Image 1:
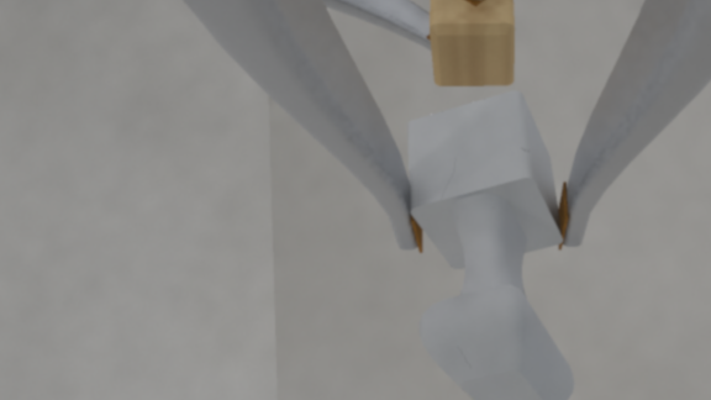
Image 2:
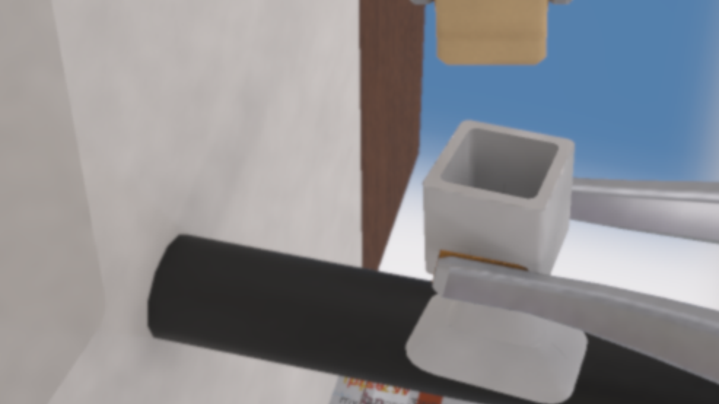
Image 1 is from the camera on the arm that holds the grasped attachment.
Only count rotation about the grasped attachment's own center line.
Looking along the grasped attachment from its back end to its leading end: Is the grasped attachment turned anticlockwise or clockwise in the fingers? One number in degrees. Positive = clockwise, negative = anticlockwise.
-18.1

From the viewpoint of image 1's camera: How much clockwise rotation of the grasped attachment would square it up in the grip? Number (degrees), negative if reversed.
18.1

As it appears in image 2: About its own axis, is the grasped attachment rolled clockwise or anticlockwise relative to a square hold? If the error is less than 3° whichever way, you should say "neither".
Clockwise

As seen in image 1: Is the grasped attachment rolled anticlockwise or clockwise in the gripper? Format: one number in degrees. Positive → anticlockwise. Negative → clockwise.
18.1
